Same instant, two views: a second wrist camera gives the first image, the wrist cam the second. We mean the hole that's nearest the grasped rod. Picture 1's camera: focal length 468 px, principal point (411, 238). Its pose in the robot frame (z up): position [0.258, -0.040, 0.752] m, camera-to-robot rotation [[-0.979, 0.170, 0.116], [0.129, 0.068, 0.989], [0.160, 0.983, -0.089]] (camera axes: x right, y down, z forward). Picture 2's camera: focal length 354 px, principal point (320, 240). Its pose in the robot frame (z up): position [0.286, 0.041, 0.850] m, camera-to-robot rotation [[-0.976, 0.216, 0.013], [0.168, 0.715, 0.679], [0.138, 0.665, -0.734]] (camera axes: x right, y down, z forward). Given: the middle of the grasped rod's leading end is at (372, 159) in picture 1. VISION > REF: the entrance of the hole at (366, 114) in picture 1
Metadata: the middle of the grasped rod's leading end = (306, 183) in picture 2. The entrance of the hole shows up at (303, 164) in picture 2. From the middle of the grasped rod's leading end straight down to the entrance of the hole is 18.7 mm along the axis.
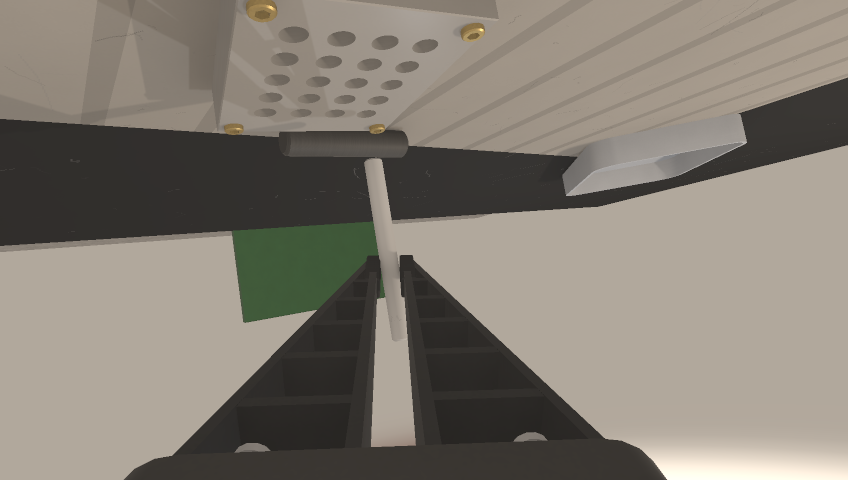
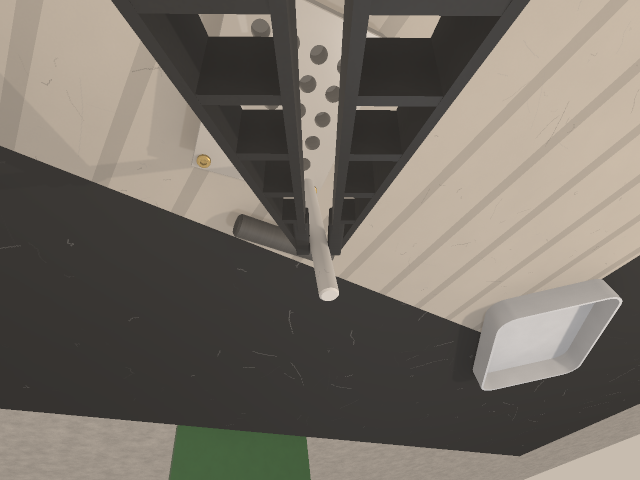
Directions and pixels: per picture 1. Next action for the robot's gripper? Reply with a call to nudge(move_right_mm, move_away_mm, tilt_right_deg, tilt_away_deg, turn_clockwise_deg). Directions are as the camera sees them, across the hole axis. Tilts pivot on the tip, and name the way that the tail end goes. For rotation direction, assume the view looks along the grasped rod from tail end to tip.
nudge(0.3, 0.1, 0, 0, 0)
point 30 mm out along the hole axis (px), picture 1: (377, 187)
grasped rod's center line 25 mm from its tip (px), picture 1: (382, 222)
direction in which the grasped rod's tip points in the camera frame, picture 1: [-0.16, -0.98, 0.09]
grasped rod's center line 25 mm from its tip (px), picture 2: (313, 215)
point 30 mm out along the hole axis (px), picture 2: (309, 197)
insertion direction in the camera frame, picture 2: [-0.14, -0.66, 0.73]
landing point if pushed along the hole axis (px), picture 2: (302, 164)
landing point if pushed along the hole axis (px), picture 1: (365, 114)
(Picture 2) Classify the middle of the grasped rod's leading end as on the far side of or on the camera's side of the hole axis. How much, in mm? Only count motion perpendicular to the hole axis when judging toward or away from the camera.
0.1 mm to the camera's side
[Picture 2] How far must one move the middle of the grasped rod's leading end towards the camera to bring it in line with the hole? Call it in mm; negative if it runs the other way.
-0.1
